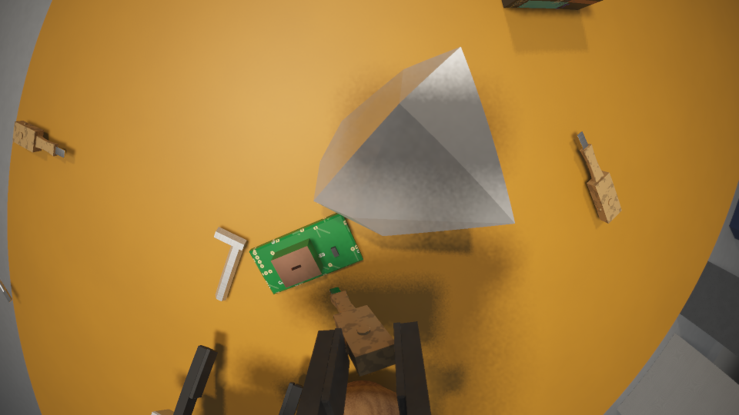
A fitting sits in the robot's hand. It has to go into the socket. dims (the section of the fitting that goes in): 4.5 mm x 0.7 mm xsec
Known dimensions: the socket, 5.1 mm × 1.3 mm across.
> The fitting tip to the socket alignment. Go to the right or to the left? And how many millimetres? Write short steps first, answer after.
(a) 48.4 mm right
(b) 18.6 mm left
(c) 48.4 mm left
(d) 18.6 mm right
Leading end at [333, 288], socket at [296, 267]
Gap along the axis ≈ 3.5 mm
Pushed straight in, it lands at [334, 284]
Its miss has a component of 40.4 px to the right
Scale that way ≈ 2.17 px/mm
Offset = 40.4 / 2.17 = 18.6 mm
Answer: b
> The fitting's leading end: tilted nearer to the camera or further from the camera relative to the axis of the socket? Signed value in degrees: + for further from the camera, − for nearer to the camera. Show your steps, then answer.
Leading end at [333, 288]
50 mm back along its center line: [369, 346]
If it were straight, that would be at [330, 361]
The difference has a component of 16.5 px nearer to the camera
At about 2.32 px/mm, that's 16.5 / 2.32 = 7.1 mm
Its tail end leans asin(7.1 / 50) = 8° that way, so its leading end points further from the camera
Answer: 8
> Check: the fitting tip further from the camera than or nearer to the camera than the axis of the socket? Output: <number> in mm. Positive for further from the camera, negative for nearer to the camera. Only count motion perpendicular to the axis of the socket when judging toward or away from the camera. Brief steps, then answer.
Leading end at [333, 288], socket at [296, 267]
Gap along the axis ≈ 3.5 mm
Pushed straight in, it lands at [334, 284]
Its miss has a component of 9.9 px further from the camera
Scale that way ≈ 1.91 px/mm
Offset = 9.9 / 1.91 = 5.2 mm
Answer: 5.2
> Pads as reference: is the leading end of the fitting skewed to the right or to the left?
Left
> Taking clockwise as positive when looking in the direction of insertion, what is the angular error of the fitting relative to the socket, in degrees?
14°
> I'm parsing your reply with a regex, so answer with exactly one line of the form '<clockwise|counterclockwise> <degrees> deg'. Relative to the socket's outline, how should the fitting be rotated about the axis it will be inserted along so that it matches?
counterclockwise 14 deg
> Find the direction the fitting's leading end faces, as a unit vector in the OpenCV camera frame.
[-0.32, -0.16, 0.93]
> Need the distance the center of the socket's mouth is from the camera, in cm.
15.1 cm
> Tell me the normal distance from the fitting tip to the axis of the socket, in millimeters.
19.4
